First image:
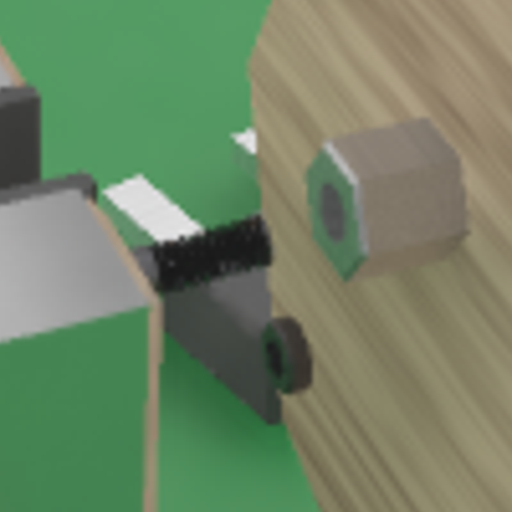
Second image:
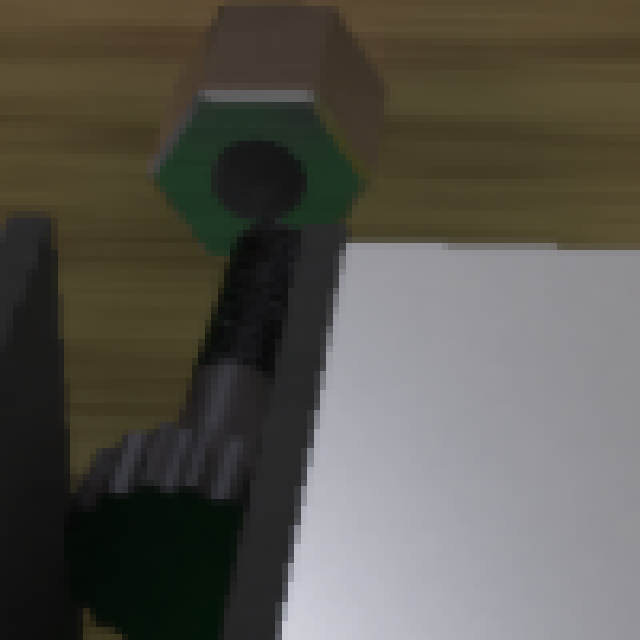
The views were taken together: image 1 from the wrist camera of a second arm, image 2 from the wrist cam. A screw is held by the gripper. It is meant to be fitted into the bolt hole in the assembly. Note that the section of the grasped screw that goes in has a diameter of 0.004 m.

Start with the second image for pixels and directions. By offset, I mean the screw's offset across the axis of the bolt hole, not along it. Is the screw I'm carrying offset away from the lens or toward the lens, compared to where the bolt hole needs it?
It's offset toward the lens.
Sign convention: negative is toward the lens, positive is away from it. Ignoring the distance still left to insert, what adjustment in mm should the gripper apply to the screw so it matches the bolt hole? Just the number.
0.6
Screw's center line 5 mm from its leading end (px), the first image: [200, 257]
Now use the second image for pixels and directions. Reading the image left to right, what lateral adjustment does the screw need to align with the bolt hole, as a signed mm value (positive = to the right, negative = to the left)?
-1.5 mm
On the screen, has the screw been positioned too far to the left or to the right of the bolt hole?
It has been positioned too far to the right.
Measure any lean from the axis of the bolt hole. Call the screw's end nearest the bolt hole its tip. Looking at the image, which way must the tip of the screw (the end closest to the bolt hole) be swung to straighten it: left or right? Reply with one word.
left
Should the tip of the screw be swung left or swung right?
It should be swung left.
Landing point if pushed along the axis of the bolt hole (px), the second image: [293, 176]
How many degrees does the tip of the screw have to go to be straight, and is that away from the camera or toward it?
8°, away from the camera
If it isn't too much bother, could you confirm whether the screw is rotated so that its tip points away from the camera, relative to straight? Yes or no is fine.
No
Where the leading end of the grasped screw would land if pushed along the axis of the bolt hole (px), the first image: [342, 222]
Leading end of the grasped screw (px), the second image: [277, 252]
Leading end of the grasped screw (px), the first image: [266, 240]
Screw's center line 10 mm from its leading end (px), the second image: [227, 419]
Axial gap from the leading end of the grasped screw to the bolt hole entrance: 6.1 mm
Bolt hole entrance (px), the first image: [332, 212]
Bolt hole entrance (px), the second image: [258, 180]
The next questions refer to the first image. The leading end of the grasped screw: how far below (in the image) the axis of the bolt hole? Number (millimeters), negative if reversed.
0.9
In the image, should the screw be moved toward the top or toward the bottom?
Top
